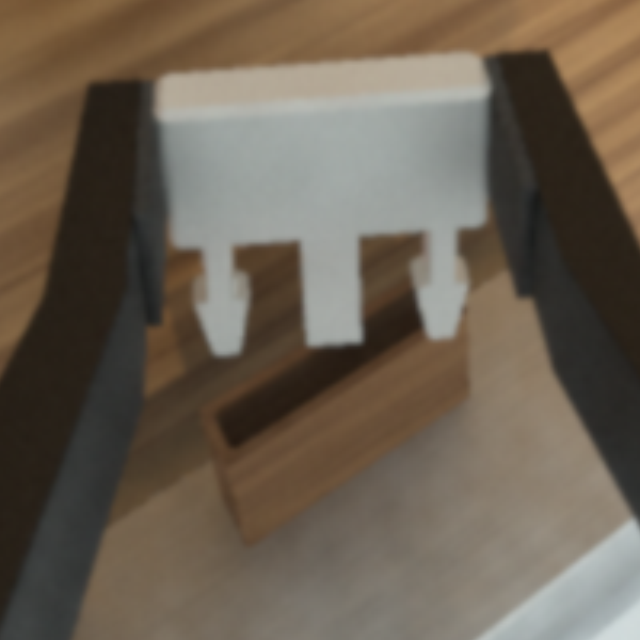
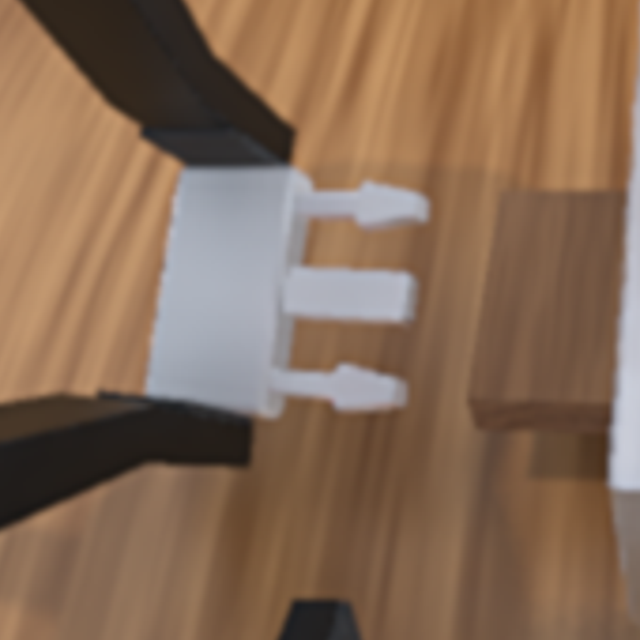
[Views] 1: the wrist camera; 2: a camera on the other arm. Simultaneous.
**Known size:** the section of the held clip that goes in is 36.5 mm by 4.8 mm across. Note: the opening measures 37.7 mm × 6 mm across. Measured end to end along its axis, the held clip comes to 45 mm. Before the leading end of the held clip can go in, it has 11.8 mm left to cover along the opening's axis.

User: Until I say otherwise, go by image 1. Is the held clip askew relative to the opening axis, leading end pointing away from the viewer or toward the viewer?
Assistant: Toward
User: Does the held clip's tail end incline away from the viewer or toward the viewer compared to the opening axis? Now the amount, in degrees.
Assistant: 7° away
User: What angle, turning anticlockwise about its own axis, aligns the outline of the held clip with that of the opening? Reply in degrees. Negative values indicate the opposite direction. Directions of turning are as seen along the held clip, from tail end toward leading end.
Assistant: +26
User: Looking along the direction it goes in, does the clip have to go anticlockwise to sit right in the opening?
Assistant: Yes
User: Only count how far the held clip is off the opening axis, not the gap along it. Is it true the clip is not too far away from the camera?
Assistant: Yes
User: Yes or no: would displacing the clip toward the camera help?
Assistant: No
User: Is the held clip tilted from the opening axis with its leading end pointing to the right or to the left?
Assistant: Left
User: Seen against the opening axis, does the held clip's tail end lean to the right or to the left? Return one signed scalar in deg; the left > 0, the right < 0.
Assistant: -4
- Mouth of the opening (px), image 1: (336, 359)
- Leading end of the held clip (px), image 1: (332, 330)
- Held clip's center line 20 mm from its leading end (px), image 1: (327, 226)
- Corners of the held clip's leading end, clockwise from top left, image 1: (213, 323), (448, 305), (455, 337), (213, 355)
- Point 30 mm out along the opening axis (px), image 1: (318, 233)
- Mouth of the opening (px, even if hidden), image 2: (488, 304)
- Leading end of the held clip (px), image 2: (410, 299)
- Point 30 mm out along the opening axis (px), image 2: (306, 301)
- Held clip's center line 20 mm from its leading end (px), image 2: (297, 293)
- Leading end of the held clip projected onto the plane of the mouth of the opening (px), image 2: (485, 300)
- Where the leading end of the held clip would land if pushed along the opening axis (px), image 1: (339, 376)
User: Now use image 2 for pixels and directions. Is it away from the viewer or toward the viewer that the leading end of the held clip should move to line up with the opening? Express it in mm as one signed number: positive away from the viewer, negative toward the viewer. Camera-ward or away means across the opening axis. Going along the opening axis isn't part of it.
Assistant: +2.4
